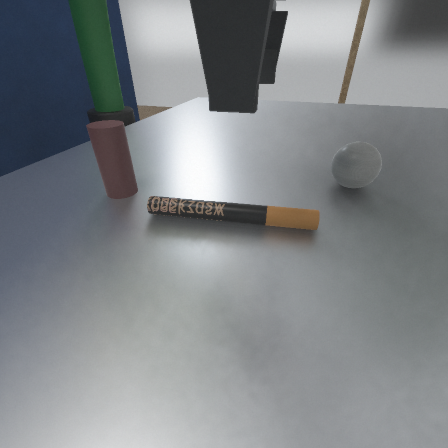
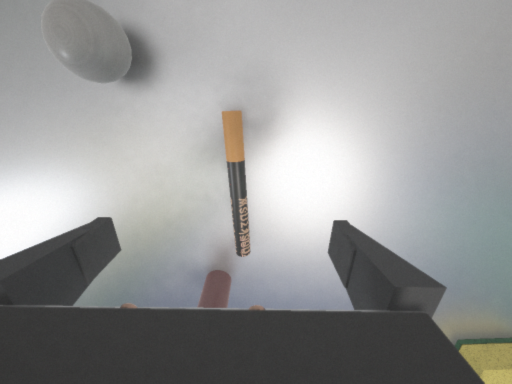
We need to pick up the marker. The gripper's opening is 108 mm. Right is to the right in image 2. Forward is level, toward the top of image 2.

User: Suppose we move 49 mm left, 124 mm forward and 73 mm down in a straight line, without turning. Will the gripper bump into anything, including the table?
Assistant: Yes.
